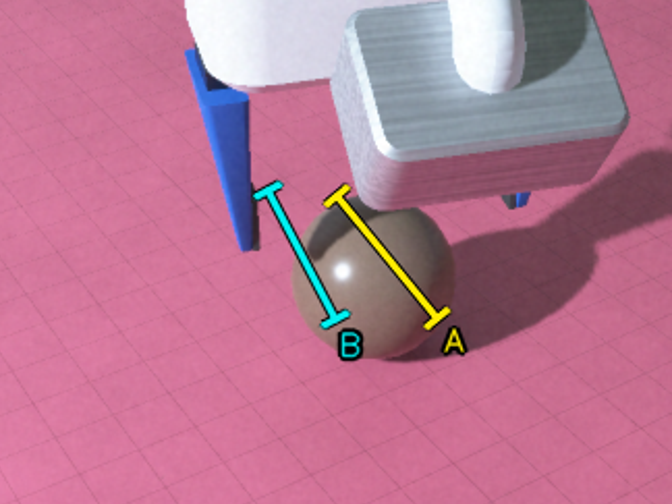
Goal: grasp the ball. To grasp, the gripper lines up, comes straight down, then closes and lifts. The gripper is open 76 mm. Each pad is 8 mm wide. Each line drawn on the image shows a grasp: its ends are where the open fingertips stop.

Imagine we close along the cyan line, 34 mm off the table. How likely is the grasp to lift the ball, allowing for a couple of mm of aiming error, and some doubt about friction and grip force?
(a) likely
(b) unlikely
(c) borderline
b
